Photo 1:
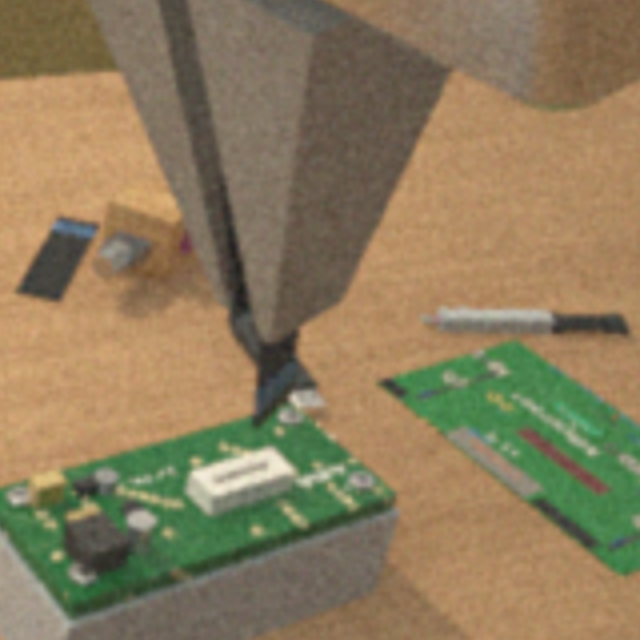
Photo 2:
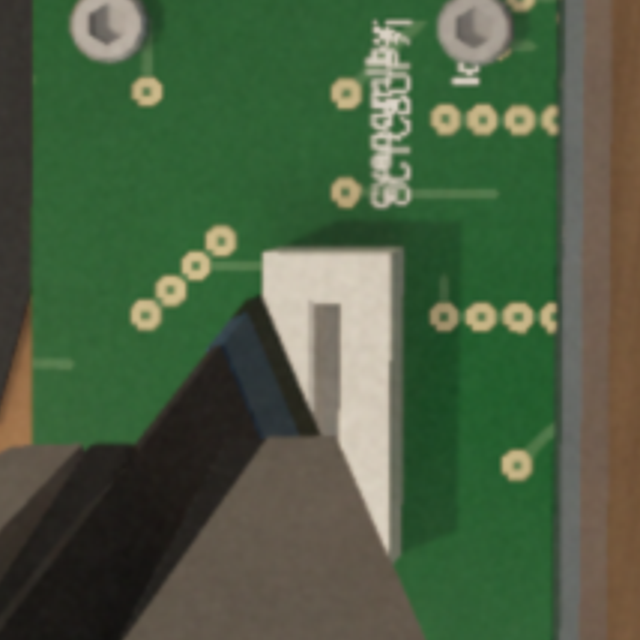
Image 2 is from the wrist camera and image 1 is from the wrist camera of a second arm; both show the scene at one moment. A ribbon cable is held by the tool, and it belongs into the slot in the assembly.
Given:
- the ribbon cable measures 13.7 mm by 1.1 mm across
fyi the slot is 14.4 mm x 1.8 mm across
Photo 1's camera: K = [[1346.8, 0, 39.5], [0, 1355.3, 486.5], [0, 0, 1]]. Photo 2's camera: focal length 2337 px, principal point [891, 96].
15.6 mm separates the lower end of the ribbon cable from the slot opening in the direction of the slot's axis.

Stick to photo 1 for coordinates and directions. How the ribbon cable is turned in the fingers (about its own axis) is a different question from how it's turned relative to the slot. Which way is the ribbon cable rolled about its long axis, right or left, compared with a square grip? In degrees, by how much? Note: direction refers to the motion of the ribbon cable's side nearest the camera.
right, 18 deg

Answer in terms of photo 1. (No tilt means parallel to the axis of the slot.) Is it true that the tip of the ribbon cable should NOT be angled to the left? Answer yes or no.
no

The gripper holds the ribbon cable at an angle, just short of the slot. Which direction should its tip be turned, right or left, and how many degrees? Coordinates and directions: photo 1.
Left, 6 degrees

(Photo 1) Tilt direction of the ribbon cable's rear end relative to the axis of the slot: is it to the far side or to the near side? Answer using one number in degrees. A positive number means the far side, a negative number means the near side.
-8

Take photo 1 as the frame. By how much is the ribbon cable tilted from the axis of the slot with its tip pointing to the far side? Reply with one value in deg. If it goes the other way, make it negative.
8

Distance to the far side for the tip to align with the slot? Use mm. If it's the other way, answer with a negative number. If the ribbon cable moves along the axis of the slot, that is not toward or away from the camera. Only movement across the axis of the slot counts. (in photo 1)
-1.0

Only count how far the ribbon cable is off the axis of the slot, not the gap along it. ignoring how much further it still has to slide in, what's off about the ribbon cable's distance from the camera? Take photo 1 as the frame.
it's too far

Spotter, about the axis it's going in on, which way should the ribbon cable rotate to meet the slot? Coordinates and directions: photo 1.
Clockwise

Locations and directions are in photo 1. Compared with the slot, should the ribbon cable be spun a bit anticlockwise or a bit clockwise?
clockwise
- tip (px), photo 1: [273, 410]
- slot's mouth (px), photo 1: [243, 471]
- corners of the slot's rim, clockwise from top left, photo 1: [212, 477], [268, 460], [273, 465], [217, 482]
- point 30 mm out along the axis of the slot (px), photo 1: [271, 348]
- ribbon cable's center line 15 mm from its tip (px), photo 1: [278, 351]
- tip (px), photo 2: [297, 400]
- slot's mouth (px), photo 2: [325, 411]
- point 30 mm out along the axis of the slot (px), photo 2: [210, 494]
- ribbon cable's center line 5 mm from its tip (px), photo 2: [280, 427]
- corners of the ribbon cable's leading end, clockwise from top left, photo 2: [245, 299], [262, 293], [348, 499], [332, 504]
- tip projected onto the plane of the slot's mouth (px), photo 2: [348, 366]
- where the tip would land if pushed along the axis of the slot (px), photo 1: [259, 472]
